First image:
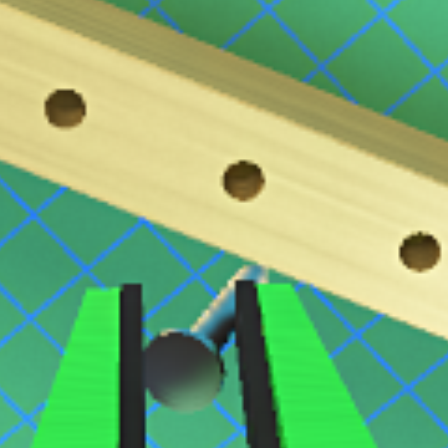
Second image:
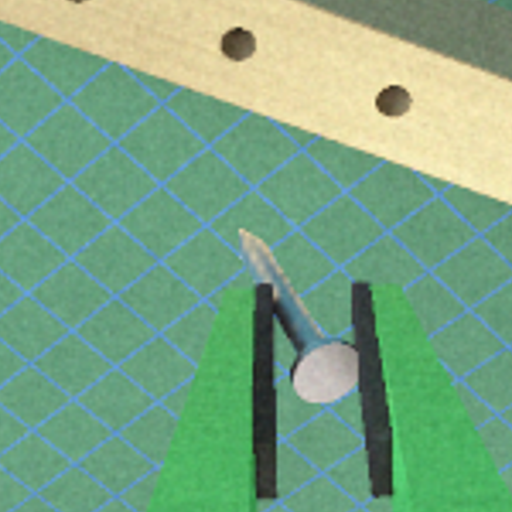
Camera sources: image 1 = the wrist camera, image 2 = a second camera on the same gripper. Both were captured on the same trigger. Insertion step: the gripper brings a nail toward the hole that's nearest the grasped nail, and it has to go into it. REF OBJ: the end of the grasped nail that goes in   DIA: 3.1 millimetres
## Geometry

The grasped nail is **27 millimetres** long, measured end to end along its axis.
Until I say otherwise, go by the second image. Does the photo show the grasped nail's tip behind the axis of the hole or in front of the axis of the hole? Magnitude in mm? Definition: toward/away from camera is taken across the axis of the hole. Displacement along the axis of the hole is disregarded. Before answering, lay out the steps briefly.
The second image: tip at (240, 229), hole at (238, 44)
The first image: tip at (263, 265), hole at (243, 181)
Let g be the gap along the axis, d the offset away from the second image's camera, and s the offset to the right in the second image
s ≈ 0.4 mm
In the second image it looks 20.3 mm out along the axis: 0.43 g + 0.9 d = 20.3
In the first image it looks 8.2 mm out along the axis: 0.29 g - 0.93 d - 0.2 s = 8.2
Solving: g = 39.8 mm, d = 3.5 mm
=> behind, 3.5 mm
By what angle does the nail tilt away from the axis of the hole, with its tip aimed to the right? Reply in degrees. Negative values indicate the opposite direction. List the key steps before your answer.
Tip at (240, 229)
20 mm back along its center line: (303, 333)
If it were straight, that would be at (239, 341)
The difference has a component of 64.5 px to the right
At about 10.2 px/mm, that's 64.5 / 10.2 = 6.3 mm
Its tail end leans asin(6.3 / 20) = 18° that way, so its tip points to the left
=> -18
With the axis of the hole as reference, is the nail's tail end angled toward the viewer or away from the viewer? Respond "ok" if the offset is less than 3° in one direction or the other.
ok
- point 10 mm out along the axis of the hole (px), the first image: (248, 206)
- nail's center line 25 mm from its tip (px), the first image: (186, 365)
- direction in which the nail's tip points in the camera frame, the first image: [0.36, -0.22, 0.91]
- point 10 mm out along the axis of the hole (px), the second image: (238, 78)
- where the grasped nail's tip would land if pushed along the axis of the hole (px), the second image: (241, 68)
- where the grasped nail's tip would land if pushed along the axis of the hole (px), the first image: (240, 152)
